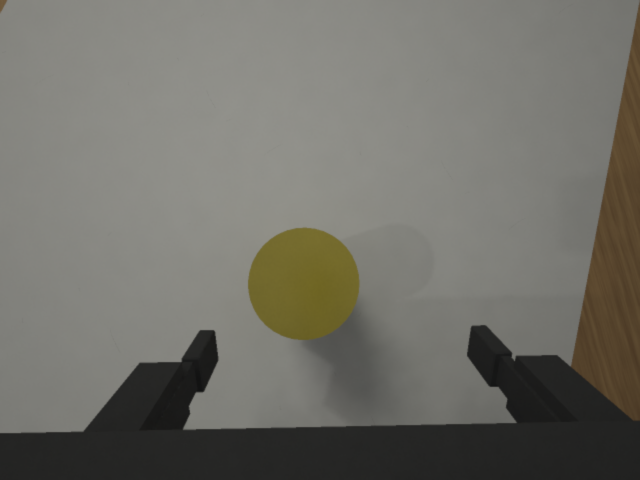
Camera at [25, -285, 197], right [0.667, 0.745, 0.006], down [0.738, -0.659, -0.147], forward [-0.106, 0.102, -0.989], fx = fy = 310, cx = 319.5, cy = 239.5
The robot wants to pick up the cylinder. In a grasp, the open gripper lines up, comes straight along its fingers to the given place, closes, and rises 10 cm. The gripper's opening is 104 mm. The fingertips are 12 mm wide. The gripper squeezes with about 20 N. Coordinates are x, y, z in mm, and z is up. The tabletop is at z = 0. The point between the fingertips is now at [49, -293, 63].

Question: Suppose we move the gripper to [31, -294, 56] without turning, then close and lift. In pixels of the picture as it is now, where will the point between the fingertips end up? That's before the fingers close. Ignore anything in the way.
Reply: [312, 308]

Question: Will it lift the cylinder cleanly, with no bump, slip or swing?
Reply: Yes.
